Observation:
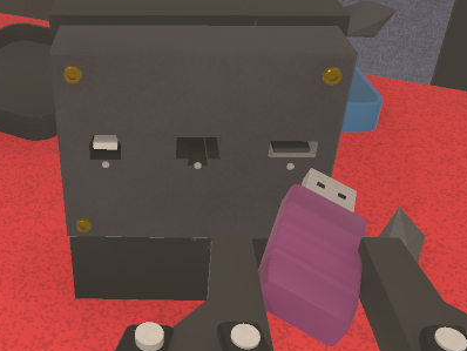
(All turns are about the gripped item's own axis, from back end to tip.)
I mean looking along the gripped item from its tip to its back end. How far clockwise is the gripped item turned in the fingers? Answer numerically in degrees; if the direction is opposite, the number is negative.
-20.2

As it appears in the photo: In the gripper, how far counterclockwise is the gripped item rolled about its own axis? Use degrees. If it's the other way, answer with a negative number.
-20.2

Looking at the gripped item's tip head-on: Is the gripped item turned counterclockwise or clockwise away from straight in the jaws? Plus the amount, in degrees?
Counterclockwise, 20.2°

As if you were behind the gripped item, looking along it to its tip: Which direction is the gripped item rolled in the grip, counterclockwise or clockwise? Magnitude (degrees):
Clockwise, 20.2°
